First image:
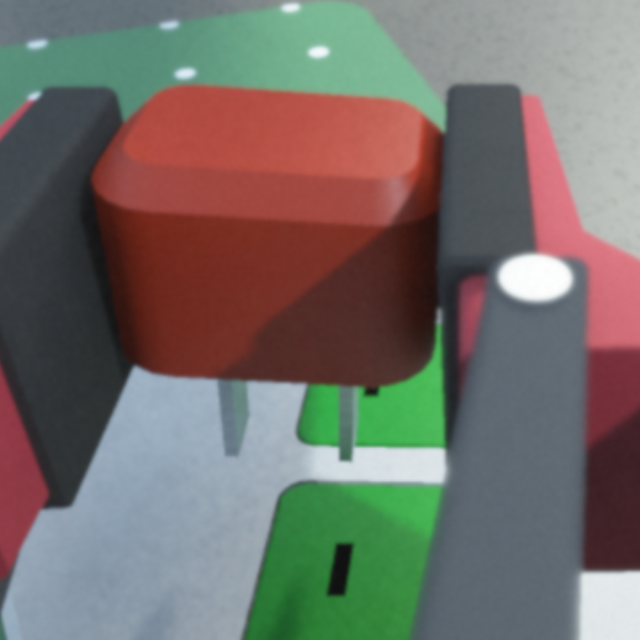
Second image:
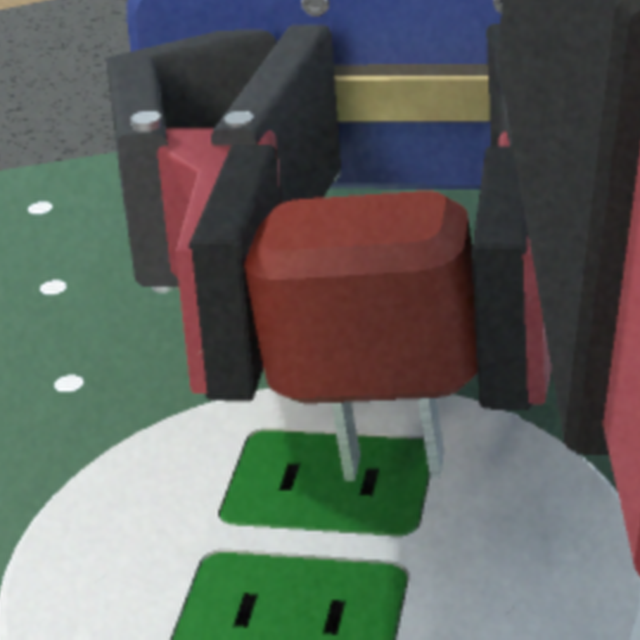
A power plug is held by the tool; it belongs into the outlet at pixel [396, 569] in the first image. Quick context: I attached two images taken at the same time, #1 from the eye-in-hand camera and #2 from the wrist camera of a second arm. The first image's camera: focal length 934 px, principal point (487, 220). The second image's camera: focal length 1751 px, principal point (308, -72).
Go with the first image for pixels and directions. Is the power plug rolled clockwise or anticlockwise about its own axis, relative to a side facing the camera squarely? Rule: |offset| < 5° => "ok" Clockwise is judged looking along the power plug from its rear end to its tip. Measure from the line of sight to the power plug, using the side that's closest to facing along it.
clockwise

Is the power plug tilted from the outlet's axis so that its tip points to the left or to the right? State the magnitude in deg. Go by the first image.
5° left

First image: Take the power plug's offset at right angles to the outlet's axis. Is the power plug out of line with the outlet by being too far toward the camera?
No

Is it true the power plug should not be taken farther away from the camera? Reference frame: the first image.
Yes

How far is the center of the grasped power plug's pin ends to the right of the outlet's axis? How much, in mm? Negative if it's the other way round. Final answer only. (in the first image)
-9.6

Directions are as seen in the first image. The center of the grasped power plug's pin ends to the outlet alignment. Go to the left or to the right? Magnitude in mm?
9.6 mm right

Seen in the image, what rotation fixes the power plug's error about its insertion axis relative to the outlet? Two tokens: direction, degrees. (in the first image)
clockwise 2

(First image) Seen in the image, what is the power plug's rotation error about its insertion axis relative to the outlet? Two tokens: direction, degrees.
anticlockwise 2

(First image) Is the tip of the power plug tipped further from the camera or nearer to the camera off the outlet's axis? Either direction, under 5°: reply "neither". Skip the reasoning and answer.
neither
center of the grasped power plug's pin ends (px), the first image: (293, 440)
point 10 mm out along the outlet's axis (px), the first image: (391, 511)
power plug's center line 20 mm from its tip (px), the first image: (287, 306)
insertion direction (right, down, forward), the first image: [0.00, 0.83, 0.56]
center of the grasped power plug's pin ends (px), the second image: (395, 467)
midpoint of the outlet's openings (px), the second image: (329, 479)
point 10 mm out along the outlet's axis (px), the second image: (325, 424)
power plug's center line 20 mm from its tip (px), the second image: (375, 349)
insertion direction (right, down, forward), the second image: [0.07, 0.94, 0.32]
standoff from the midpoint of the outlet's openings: 10.1 mm
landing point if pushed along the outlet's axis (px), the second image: (398, 524)
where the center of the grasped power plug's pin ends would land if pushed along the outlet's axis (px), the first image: (303, 497)
